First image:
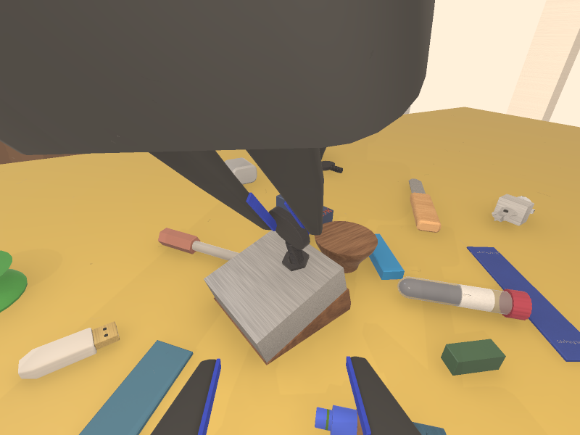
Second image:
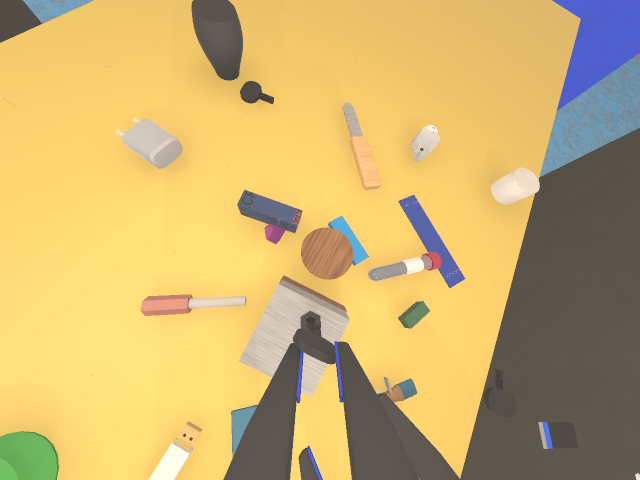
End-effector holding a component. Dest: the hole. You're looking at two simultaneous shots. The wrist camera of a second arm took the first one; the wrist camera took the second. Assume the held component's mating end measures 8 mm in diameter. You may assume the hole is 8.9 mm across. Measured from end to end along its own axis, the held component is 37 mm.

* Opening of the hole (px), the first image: [295, 258]
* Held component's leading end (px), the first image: [297, 260]
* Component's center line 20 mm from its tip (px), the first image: [290, 236]
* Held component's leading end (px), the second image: [315, 328]
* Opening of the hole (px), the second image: [310, 323]
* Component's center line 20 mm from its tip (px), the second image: [315, 340]
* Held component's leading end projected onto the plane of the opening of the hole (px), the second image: [315, 327]
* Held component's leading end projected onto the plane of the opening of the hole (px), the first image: [298, 263]
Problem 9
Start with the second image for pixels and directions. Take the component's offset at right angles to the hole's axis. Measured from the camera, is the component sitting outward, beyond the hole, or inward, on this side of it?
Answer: Outward
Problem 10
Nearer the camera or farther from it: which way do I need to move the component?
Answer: Nearer the camera.
